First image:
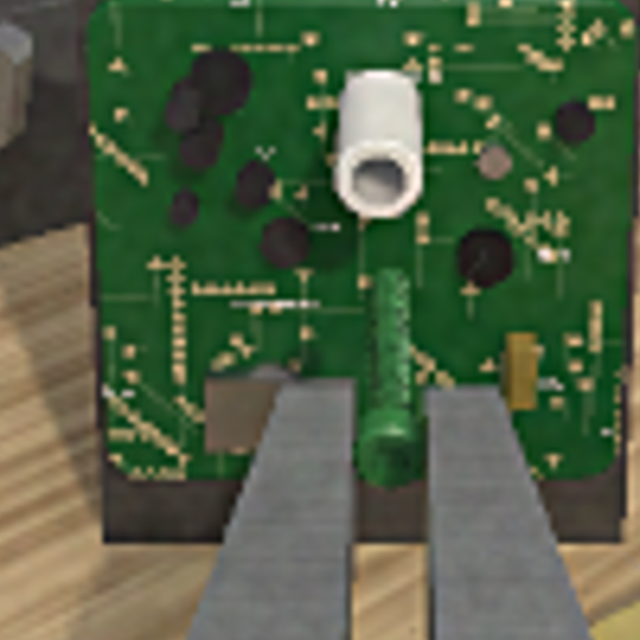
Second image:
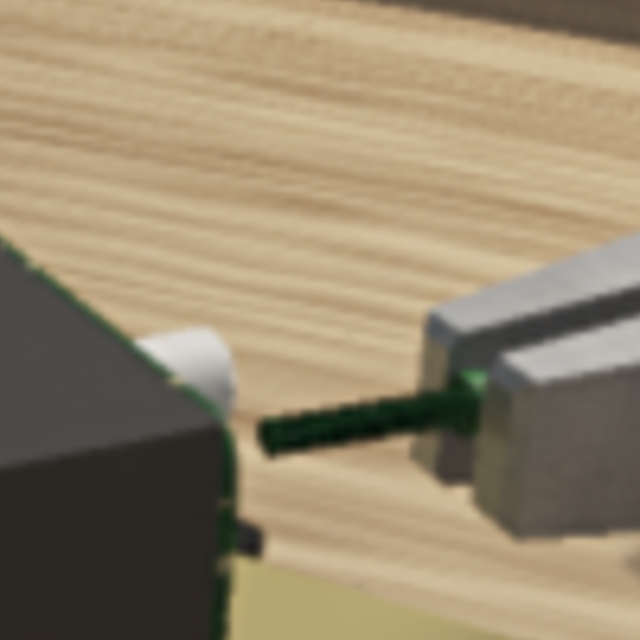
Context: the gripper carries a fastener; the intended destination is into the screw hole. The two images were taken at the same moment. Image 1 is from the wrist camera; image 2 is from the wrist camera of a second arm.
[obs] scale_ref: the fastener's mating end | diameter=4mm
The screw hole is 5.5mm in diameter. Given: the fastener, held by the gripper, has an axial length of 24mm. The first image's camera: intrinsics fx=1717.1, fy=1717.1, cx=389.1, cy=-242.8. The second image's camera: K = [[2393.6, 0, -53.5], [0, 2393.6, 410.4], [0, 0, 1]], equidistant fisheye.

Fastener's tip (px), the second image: [266, 438]
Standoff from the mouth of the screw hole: 7 mm
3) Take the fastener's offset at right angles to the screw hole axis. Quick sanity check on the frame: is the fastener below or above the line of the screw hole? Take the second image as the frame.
Below
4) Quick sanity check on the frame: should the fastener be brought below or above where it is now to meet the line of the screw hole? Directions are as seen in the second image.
Above
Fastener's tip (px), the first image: [389, 286]
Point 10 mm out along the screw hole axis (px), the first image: [378, 235]
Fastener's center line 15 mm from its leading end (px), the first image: [389, 387]
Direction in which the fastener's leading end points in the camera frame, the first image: [0.00, -0.30, 0.95]
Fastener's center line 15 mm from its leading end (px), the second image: [404, 415]
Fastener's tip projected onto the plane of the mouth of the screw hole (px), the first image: [389, 249]
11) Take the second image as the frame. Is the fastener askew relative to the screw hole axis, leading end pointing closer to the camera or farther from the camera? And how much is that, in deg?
1° closer
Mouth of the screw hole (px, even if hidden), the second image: [213, 377]
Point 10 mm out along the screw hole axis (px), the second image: [311, 359]
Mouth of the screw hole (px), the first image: [378, 181]
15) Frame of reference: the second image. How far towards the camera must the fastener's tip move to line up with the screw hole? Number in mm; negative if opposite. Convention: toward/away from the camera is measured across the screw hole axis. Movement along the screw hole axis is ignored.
5
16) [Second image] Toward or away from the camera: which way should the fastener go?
Toward the camera
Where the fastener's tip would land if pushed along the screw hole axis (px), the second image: [202, 451]
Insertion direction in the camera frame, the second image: [-0.91, 0.17, -0.37]
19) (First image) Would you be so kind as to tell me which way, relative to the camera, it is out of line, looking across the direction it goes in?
Away from the camera
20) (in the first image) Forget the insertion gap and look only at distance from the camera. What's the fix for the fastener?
Move it toward the camera.
